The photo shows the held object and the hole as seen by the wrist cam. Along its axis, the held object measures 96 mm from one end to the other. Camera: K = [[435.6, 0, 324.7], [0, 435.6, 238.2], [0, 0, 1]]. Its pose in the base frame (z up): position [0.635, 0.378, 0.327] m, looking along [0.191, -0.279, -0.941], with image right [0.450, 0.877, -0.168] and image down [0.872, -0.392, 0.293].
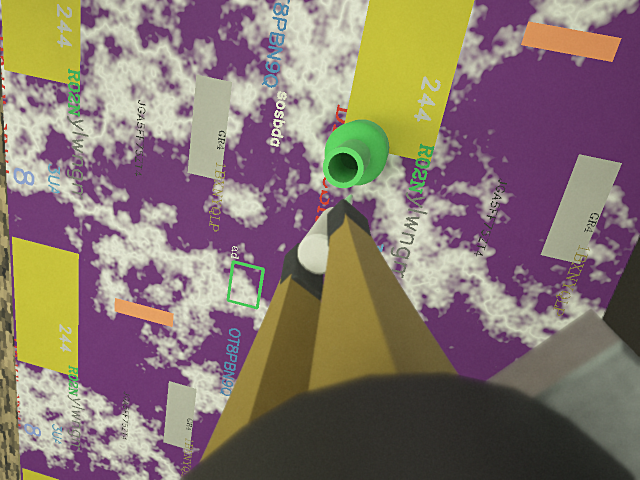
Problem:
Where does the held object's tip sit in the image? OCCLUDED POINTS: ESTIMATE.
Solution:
(350, 196)
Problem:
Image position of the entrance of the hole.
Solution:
(342, 167)
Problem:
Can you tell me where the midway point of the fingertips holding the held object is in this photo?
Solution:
(325, 238)
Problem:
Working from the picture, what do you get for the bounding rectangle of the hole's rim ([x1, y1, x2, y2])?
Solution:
[328, 152, 357, 182]
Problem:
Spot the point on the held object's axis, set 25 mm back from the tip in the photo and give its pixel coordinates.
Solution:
(345, 207)
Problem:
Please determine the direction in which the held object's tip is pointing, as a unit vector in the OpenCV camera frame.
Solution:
[0.17, -0.29, 0.94]
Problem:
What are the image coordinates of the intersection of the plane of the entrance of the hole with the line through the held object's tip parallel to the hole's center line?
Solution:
(354, 190)
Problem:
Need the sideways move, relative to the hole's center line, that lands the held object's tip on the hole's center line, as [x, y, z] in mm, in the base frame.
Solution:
[-14.4, -0.4, 0.0]
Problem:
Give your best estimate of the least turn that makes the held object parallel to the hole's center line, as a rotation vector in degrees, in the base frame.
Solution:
[0, 0, 0]
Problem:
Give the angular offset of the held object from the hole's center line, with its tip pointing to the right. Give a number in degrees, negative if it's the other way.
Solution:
0
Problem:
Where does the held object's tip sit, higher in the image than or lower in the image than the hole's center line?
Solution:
lower
